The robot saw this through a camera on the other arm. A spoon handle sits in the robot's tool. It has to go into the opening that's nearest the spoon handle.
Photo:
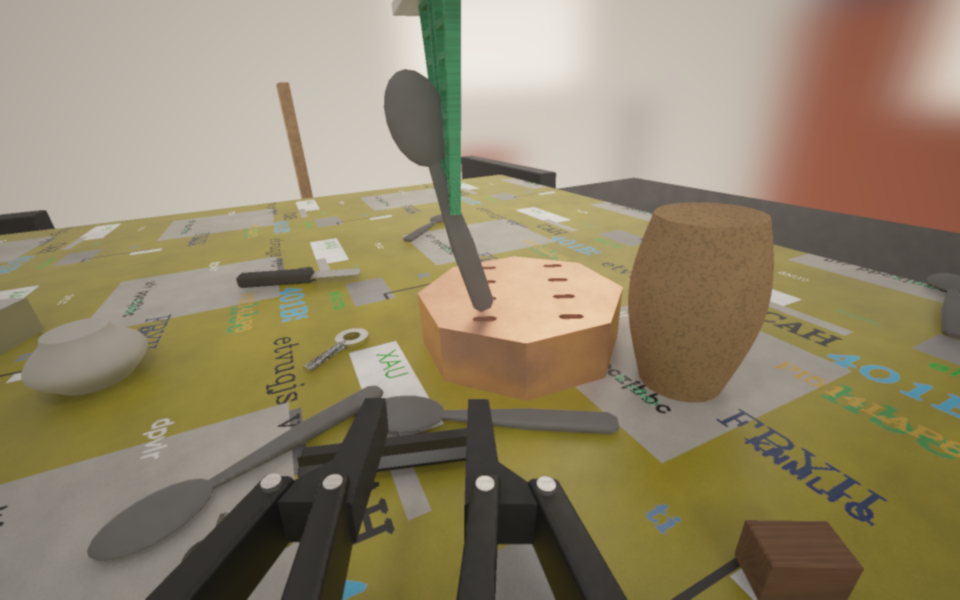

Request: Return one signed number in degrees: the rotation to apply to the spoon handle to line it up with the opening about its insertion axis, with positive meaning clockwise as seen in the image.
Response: 20
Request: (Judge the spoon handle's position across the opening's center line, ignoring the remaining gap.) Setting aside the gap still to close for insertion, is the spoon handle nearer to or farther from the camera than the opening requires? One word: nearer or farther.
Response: farther
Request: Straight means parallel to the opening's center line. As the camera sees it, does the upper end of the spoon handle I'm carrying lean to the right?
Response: No
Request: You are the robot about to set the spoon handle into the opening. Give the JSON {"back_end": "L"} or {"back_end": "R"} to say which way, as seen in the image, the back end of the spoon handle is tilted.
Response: {"back_end": "L"}
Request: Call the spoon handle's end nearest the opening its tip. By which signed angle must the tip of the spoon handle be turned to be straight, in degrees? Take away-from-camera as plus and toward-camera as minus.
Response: -8°
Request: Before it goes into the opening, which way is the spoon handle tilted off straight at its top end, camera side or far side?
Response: Camera side
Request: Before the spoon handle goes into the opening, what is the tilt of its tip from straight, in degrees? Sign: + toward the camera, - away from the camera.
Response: -8°
